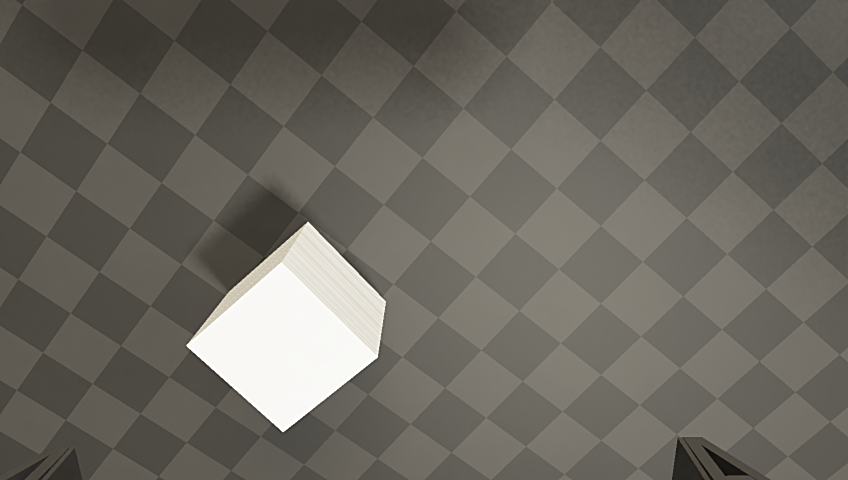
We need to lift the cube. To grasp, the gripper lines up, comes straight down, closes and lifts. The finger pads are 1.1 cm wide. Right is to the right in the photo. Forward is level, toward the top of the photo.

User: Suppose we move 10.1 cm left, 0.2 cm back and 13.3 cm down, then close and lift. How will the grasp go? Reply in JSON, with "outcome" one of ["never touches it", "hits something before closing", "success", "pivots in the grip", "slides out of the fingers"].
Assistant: {"outcome": "hits something before closing"}

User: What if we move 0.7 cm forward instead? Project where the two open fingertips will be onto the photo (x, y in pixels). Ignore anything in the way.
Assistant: (73, 438) and (679, 428)

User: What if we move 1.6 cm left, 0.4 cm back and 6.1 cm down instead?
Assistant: (145, 337) and (527, 330)
